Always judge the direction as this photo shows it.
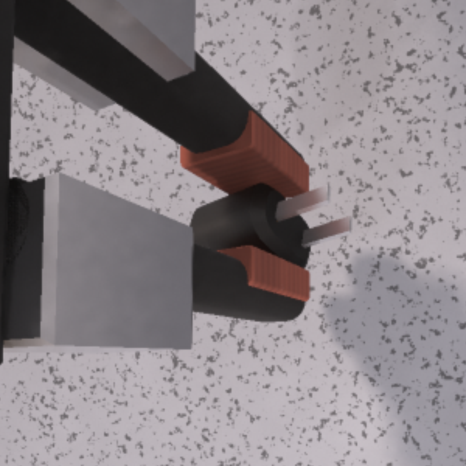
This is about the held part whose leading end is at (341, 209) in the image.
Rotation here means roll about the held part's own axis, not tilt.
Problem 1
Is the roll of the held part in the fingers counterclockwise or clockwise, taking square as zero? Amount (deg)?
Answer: clockwise, 19°
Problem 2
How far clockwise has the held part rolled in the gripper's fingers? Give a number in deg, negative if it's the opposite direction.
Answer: +19
